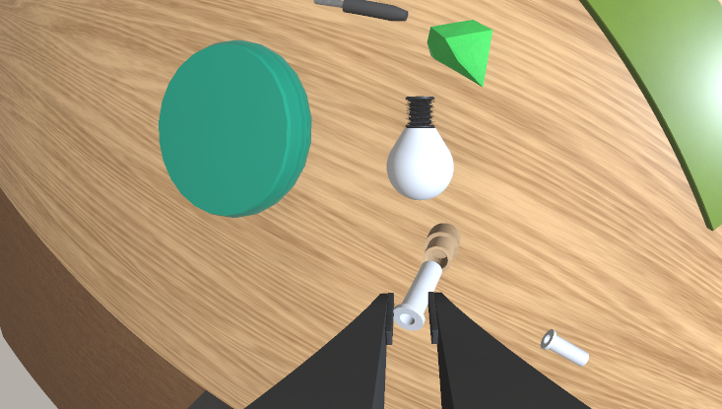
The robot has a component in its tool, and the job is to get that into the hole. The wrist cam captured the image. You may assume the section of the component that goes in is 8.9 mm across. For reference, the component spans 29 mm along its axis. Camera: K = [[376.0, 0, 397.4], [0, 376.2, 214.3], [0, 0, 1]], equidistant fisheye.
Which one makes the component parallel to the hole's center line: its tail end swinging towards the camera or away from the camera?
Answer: towards
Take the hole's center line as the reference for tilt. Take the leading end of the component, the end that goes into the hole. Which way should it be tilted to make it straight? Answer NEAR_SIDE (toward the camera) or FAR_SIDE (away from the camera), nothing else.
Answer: FAR_SIDE
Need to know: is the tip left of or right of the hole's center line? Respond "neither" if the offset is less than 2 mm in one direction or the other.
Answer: neither
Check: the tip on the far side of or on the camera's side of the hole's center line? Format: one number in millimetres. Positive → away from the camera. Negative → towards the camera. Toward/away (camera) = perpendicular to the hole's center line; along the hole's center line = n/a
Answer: -1
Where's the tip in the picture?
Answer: [431, 269]
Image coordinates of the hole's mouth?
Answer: [437, 260]
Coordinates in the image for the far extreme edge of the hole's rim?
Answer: [433, 269]
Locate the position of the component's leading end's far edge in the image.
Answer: [429, 276]
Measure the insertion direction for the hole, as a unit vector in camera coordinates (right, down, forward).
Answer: [0.22, -0.25, 0.94]
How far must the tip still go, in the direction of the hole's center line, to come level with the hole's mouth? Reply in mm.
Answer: 13 mm
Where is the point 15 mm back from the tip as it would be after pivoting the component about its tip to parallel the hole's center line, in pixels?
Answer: [426, 284]
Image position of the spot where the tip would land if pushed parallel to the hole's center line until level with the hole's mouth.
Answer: [435, 258]
